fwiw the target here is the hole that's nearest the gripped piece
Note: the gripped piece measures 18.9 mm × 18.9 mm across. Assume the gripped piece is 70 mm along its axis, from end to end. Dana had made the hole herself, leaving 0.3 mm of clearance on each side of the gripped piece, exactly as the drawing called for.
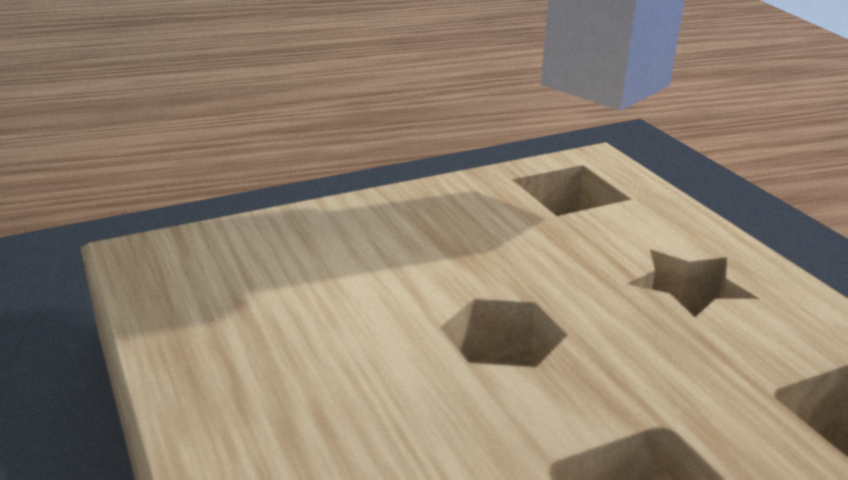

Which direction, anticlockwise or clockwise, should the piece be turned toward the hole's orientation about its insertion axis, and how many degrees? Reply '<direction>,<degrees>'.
clockwise,23
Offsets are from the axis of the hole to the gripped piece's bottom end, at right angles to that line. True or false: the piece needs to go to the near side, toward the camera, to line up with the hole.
False
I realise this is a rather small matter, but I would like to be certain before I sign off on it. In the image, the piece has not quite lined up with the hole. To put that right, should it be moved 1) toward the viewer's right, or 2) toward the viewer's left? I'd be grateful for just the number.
2
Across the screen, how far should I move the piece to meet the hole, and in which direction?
4.9 mm to the left
